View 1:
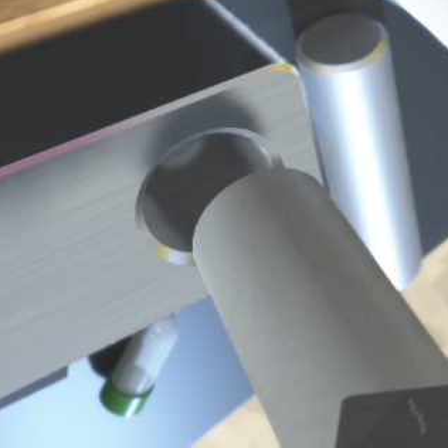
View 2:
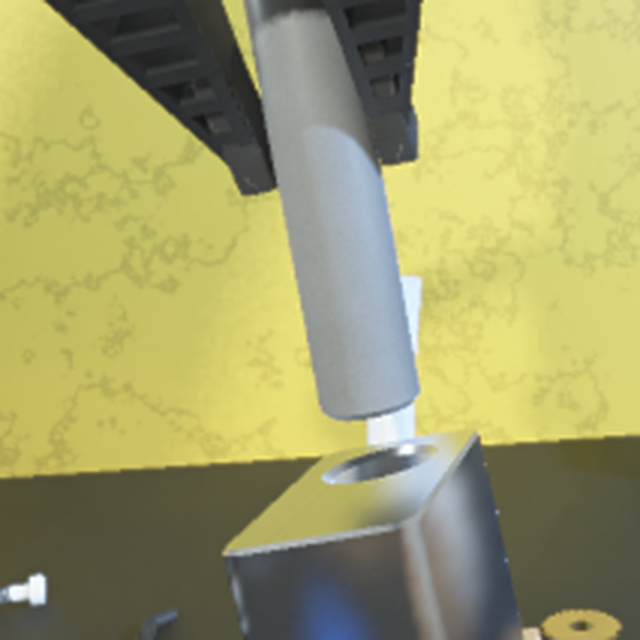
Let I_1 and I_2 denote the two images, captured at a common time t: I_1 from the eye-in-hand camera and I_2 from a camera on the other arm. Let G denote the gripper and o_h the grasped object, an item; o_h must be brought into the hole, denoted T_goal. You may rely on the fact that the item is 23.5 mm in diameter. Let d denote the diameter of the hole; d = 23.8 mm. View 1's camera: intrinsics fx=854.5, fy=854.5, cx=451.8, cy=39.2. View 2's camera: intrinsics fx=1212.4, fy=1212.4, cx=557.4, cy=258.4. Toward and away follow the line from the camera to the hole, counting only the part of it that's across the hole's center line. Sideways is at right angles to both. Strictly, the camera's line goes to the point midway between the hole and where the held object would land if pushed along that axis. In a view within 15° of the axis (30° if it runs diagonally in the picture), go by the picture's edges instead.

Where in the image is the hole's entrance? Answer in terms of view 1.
(214,197)

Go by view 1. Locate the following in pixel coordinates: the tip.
(260,222)

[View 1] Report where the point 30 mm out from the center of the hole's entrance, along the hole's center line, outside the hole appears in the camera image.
(281,294)

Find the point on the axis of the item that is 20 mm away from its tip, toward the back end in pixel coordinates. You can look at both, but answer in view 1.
(305,299)

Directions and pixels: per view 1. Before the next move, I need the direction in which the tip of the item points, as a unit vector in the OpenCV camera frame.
[-0.50, -0.41, 0.76]

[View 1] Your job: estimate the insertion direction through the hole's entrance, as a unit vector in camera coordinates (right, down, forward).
[-0.55, -0.34, 0.77]

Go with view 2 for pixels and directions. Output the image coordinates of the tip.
(372,407)

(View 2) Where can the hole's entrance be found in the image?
(380,463)

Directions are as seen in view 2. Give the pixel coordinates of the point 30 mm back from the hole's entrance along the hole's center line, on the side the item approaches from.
(351,337)

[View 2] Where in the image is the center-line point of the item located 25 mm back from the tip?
(353,303)

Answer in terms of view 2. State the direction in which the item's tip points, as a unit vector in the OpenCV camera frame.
[0.15, 0.98, 0.16]

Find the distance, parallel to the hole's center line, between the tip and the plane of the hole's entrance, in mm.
12.4 mm

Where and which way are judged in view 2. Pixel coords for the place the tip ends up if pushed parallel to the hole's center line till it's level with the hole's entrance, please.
(383,458)

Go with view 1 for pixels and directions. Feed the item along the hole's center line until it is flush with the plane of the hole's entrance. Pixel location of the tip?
(234,187)

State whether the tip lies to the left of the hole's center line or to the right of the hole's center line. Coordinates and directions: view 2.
Right

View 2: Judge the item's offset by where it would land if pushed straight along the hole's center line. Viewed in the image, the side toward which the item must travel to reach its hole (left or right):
Left

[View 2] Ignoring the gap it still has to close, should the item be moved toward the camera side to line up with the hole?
Yes

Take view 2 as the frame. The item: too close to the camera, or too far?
Too far

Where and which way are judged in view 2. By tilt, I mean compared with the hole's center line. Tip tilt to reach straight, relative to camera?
4° toward the camera.

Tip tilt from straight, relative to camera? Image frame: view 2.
4° away from the camera.

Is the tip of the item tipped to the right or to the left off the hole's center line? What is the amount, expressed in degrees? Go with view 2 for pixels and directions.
2 deg left

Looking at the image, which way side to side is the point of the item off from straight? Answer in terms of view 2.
Left
